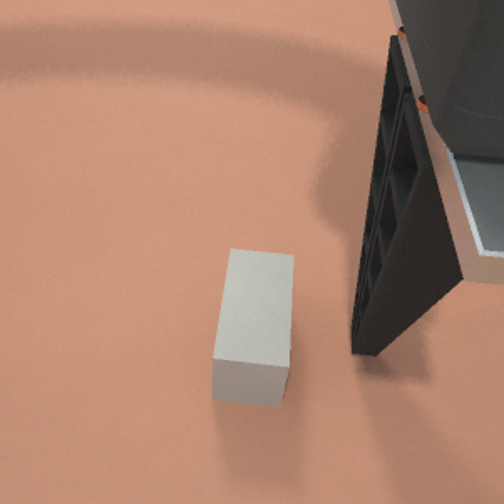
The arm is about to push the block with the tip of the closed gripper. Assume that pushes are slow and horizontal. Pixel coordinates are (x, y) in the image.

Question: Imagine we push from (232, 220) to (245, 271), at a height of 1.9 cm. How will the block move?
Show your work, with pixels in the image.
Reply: In the image, it goes mostly down.
The center of mass is at (254, 324). Projected to the push's height, it's at (255, 311).
The push's line passes through the center of mass.
Pushing down, through the center of mass, slides it with almost no turn.
Answer: It slides along with almost no turn.
